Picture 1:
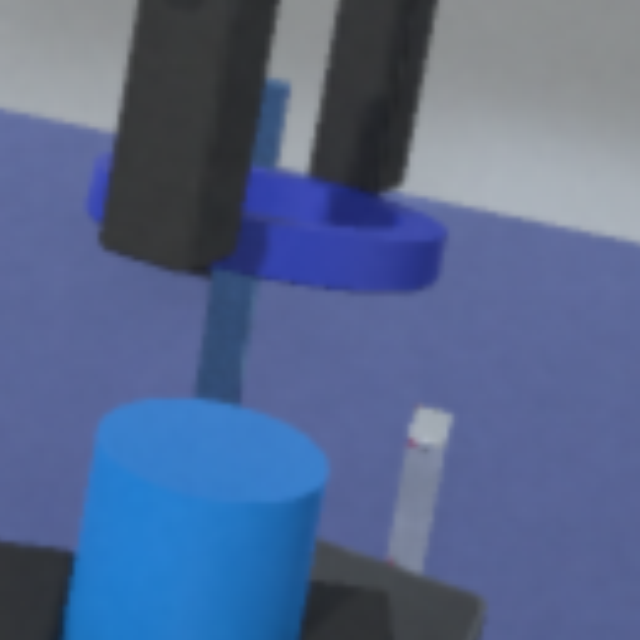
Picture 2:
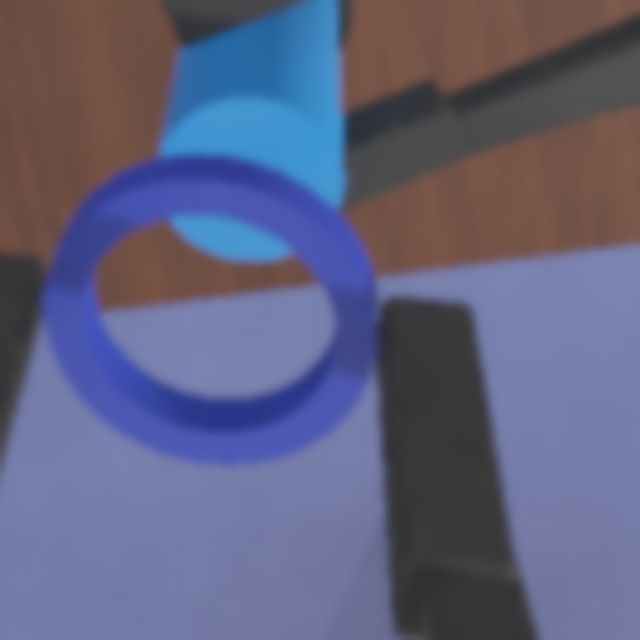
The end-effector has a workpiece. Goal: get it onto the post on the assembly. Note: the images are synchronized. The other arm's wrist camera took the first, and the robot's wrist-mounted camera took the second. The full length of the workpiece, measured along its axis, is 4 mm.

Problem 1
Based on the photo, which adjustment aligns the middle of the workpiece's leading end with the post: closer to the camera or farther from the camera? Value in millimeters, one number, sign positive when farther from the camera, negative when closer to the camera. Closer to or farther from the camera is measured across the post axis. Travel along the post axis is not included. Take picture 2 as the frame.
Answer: 0.1
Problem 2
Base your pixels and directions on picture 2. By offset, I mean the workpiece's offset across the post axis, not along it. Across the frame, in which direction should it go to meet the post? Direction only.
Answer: right
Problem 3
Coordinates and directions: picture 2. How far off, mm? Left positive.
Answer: 2.4 mm
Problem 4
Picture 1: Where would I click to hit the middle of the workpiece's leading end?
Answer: (261, 241)
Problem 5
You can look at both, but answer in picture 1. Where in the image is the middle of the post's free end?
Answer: (213, 446)
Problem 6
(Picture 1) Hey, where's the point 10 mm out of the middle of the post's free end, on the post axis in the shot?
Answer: (233, 332)
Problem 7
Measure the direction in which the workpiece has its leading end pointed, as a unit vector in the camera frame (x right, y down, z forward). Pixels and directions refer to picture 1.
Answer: [-0.19, 0.98, 0.01]
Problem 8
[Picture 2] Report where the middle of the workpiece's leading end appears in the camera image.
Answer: (215, 294)
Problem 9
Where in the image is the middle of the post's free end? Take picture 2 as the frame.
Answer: (249, 181)
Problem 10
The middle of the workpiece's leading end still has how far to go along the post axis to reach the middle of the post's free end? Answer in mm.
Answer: 17.5 mm
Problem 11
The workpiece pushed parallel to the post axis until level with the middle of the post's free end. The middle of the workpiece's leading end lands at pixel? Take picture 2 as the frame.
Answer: (226, 177)
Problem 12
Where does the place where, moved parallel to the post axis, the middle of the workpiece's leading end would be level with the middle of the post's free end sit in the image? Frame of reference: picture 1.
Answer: (226, 438)
